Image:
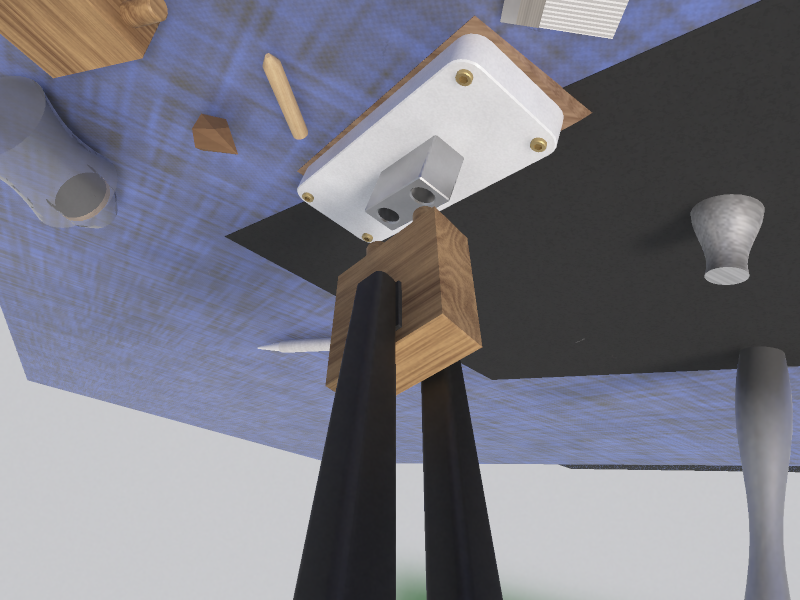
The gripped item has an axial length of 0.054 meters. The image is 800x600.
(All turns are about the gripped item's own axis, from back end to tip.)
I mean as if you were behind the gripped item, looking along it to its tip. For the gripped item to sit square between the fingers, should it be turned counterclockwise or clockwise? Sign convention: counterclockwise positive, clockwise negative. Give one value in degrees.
0.0

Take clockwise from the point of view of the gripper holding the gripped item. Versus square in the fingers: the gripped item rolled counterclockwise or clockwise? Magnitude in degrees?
0.0°
